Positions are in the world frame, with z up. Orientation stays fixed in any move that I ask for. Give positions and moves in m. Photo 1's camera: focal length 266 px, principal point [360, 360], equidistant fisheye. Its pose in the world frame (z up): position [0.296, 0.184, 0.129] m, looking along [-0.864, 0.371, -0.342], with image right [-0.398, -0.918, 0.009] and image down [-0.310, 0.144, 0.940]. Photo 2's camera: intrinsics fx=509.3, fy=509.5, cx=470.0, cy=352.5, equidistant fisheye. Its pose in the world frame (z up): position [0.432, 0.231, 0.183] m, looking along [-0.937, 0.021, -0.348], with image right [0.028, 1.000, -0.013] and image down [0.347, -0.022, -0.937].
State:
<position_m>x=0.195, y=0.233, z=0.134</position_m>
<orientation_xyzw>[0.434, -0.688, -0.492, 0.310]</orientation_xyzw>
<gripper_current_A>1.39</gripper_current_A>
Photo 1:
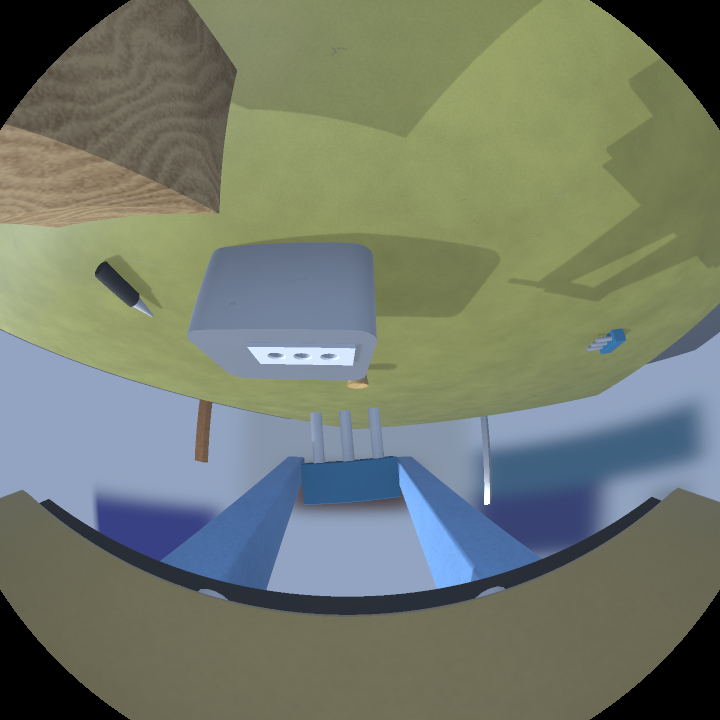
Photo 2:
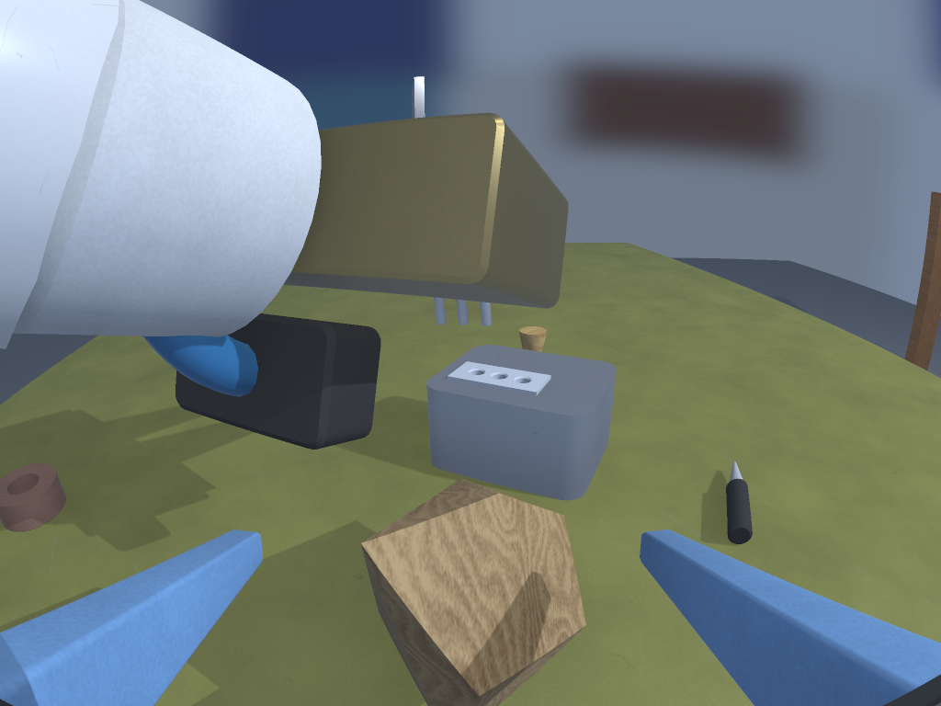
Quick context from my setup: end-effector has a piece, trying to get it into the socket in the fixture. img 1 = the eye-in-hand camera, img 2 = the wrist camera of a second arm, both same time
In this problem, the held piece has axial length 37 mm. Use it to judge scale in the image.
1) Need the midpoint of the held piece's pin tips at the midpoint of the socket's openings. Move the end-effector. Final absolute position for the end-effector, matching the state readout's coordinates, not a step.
x=0.203, y=0.250, z=0.110
